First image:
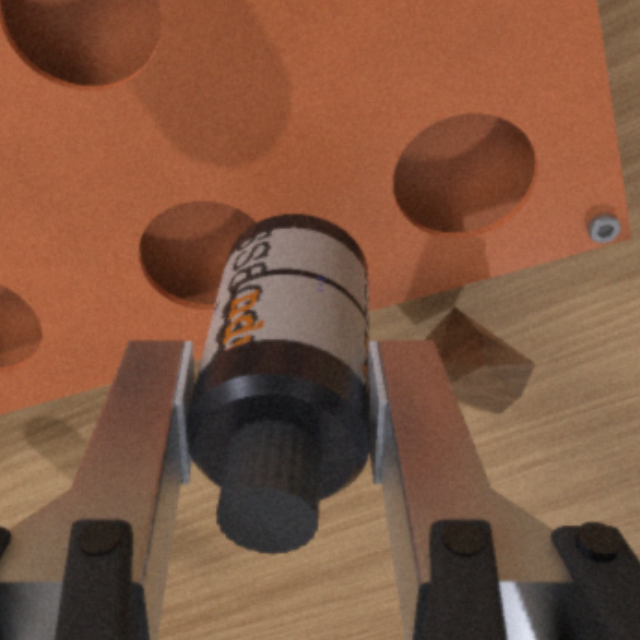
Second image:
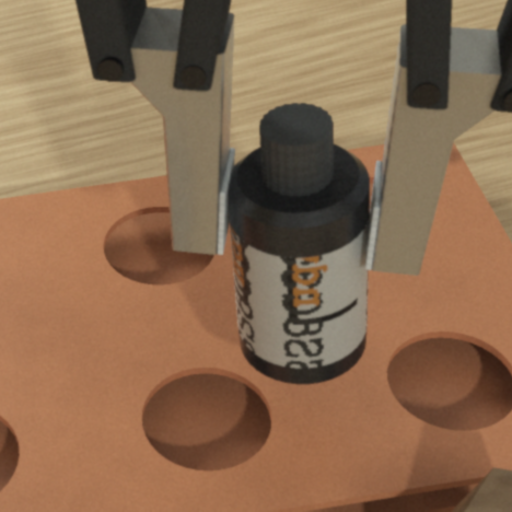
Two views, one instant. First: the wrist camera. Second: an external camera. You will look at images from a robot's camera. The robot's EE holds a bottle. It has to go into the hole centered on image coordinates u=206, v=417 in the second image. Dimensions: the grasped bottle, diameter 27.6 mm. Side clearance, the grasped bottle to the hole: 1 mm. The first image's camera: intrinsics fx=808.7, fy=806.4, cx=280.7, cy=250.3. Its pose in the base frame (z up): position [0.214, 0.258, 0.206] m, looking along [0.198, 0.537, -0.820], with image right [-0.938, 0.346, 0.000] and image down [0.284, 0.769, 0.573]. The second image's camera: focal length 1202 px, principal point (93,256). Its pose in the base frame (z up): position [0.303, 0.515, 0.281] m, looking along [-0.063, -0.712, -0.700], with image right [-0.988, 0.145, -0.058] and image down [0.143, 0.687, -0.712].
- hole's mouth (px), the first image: (205,258)
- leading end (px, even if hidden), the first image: (297,269)
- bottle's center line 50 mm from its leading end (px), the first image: (273,465)
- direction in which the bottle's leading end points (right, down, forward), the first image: [0.09, -0.55, 0.83]
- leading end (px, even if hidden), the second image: (302,343)
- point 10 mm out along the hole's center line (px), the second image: (206,389)
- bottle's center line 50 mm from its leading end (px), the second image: (297,165)
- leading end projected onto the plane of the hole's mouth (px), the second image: (297,394)
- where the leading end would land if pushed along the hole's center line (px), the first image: (296,220)
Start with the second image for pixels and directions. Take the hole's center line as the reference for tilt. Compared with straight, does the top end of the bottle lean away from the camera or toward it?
away
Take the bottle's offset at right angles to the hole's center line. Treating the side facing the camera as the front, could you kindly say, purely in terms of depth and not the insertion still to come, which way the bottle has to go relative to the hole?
Toward the front
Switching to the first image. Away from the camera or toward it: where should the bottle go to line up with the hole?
Away from it
